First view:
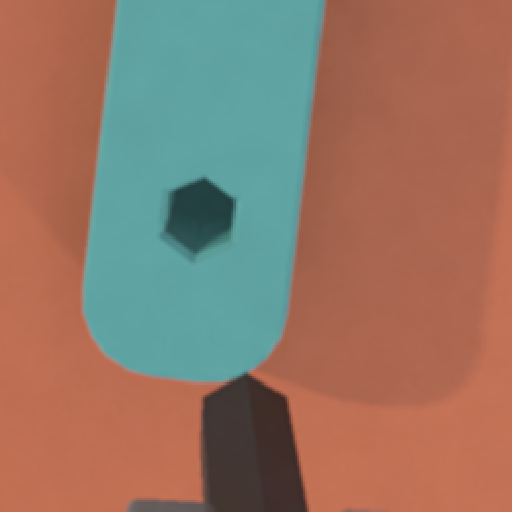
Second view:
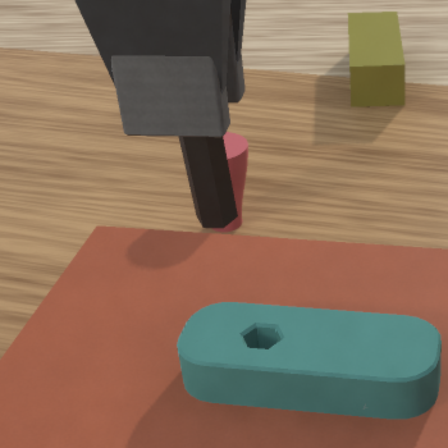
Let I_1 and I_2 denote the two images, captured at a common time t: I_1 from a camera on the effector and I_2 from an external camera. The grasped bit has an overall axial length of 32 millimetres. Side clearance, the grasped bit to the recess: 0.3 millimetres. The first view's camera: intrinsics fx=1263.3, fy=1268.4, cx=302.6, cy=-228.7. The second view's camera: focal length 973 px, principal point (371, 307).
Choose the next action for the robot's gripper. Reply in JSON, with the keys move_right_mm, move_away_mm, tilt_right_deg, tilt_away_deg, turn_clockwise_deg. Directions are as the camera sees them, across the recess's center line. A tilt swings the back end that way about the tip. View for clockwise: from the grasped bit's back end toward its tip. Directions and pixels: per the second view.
{"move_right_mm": 6.8, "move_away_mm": 6.2, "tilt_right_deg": 3, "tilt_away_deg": 6, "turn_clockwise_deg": 4}
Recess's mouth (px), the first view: (199, 217)
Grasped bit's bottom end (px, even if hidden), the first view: (243, 417)
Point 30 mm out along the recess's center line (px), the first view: (173, 322)
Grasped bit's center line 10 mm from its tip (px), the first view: (250, 480)
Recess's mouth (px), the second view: (261, 335)
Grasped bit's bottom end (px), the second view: (217, 218)
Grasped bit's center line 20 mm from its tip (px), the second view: (201, 140)
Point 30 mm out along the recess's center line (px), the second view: (250, 232)
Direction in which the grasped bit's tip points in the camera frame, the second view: [0.06, 0.73, 0.69]
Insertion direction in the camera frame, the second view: [0.02, 0.80, 0.59]
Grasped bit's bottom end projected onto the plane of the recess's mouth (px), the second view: (236, 354)
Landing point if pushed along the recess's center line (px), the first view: (259, 260)

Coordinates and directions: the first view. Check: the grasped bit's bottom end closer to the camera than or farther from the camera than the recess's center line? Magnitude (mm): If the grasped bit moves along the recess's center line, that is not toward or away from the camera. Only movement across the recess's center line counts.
Farther, 4 mm

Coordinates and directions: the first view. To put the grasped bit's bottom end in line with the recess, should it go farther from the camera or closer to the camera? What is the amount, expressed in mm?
Closer, 4 mm

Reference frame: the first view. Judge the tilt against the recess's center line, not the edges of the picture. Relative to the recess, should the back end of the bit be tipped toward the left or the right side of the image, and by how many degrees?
Toward the left side, 7 degrees

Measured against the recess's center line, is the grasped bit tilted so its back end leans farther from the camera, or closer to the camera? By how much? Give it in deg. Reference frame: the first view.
0 degrees
